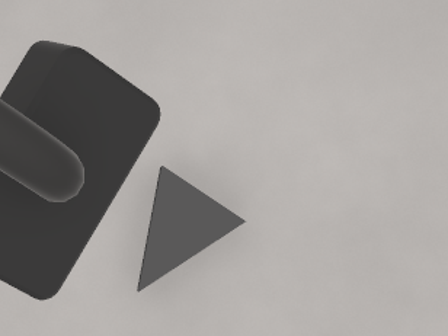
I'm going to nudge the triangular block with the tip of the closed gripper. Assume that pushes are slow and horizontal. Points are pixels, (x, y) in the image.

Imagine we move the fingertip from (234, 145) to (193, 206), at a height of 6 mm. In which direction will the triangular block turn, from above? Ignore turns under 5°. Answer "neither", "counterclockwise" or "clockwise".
neither
